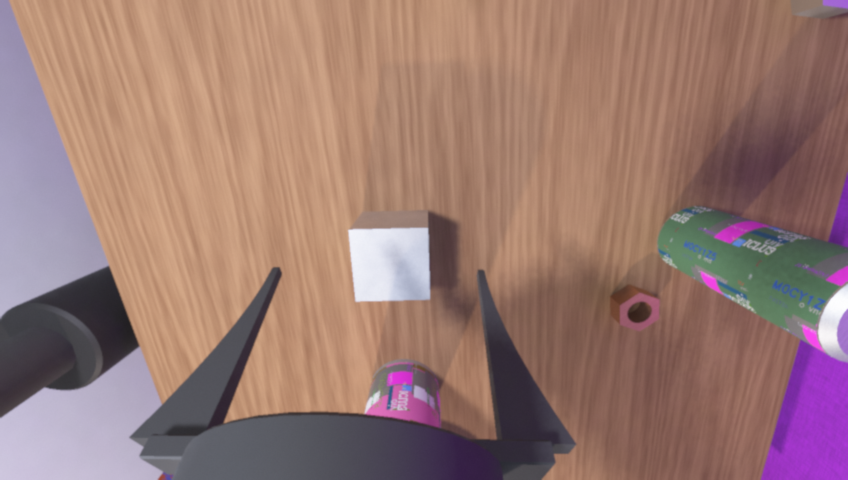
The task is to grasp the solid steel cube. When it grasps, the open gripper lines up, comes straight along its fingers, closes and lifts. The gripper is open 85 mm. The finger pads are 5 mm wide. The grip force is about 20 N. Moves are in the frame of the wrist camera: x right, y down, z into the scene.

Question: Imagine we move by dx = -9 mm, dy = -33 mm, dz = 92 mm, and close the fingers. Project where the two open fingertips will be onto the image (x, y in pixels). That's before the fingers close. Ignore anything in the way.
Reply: [322, 211] and [444, 212]

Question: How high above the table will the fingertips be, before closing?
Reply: 42 mm

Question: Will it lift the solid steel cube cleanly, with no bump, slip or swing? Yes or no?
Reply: No

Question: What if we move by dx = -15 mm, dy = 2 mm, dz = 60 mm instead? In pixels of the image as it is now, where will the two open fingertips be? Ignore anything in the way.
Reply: [295, 265] and [436, 266]

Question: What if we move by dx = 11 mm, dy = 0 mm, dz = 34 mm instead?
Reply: [327, 264] and [487, 266]

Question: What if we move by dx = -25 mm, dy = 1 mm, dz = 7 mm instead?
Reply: [233, 269] and [420, 272]

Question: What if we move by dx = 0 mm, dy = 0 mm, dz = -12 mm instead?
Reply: [268, 272] and [481, 275]

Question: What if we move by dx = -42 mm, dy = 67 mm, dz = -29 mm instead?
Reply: [128, 466] and [369, 470]

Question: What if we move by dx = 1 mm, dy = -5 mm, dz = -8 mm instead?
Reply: [274, 259] and [481, 262]

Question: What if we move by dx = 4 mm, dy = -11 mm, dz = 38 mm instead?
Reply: [317, 243] and [474, 245]
